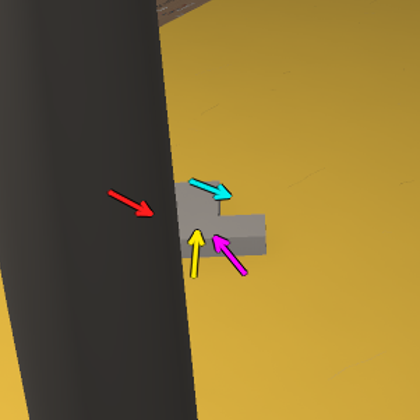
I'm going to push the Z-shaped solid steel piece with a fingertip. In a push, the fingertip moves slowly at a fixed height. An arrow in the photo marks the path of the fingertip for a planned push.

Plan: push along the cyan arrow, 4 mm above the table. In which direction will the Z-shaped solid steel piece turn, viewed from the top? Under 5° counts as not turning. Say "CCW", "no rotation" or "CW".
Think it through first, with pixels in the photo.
The push goes from (191, 181) to (228, 195).
In the photo, it goes mostly right.
The center of mass is at (198, 217).
The push's line passes above the center of mass.
Pushing right, above the center of mass, turns it clockwise.
Answer: CW
